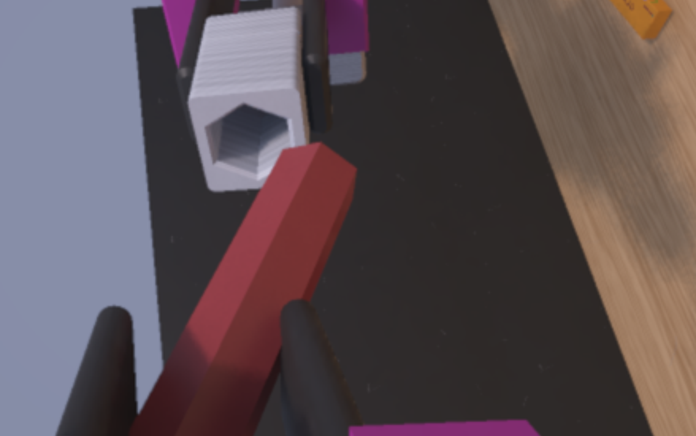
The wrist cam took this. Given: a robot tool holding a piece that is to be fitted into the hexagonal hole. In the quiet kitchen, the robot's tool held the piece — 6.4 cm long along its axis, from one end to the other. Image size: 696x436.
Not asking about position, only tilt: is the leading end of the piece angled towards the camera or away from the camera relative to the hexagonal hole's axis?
towards

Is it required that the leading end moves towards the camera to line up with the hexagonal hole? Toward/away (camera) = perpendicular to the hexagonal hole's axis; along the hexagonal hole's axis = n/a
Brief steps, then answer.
Leading end at [317, 174], hexagonal hole at [250, 143]
Gap along the axis ≈ 11.2 mm
Pushed straight in, it lands at [316, 139]
Its miss has a component of 5.7 px towards the camera
Scale that way ≈ 3.79 px/mm
Offset = 5.7 / 3.79 = 1.5 mm
=> no

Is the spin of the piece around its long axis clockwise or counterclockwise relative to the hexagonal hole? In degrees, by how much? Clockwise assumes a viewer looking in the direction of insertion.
9° clockwise

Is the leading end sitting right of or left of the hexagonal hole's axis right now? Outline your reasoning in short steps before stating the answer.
Leading end at [317, 174], hexagonal hole at [250, 143]
Gap along the axis ≈ 11.2 mm
Pushed straight in, it lands at [316, 139]
Its miss has a component of 65.8 px right
Scale that way ≈ 4.79 px/mm
Offset = 65.8 / 4.79 = 13.7 mm
=> right
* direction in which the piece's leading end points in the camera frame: [0.41, -0.66, 0.63]
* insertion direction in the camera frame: [0.10, -0.65, 0.76]
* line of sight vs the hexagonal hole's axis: 38°
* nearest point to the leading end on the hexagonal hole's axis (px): [247, 177]
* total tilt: 19°
